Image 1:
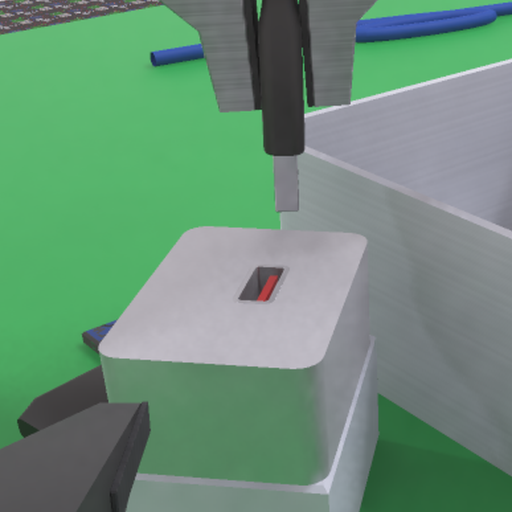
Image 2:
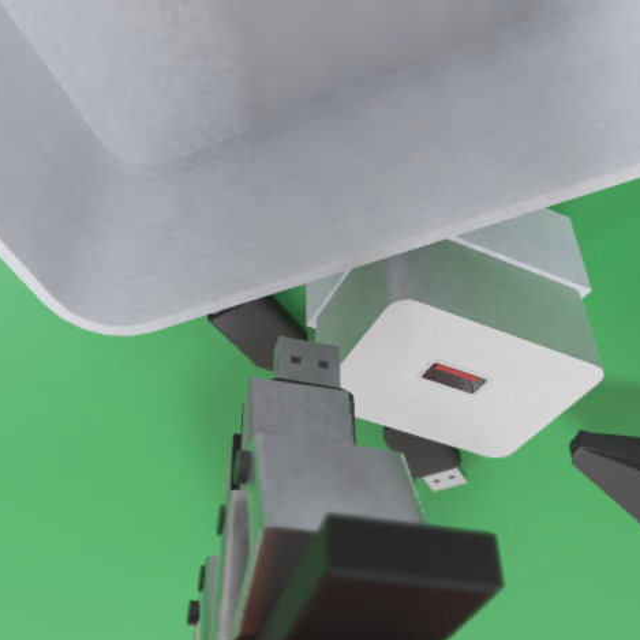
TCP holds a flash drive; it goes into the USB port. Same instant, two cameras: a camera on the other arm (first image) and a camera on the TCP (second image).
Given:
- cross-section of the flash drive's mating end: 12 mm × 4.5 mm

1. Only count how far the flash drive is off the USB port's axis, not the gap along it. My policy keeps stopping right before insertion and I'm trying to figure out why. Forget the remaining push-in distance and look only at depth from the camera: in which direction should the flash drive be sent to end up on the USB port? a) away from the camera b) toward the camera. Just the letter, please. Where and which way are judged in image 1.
b
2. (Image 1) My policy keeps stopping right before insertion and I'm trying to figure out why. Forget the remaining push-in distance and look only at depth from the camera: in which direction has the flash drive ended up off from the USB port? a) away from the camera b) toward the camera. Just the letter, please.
a
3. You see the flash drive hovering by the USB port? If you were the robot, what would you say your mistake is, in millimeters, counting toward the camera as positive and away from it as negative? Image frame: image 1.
-31.5 mm
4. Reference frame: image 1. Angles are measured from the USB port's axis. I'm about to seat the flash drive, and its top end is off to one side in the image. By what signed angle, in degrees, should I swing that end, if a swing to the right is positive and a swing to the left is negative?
-2°
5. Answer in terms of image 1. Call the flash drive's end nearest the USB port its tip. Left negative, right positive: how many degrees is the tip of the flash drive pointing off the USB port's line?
-2°
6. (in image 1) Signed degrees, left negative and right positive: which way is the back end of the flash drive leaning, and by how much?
+2°
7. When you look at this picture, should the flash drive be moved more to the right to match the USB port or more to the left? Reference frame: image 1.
left
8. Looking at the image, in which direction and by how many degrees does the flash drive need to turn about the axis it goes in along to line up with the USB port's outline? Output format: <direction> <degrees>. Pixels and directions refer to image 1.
clockwise 12
